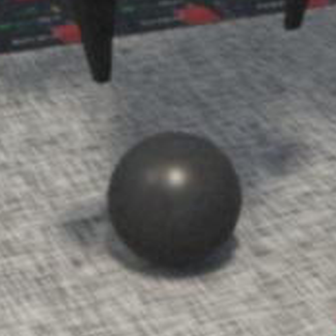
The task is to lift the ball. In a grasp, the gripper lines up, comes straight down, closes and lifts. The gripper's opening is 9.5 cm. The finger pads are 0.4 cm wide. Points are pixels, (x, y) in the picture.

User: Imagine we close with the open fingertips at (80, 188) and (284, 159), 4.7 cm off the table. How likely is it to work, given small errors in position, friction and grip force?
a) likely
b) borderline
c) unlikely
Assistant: b
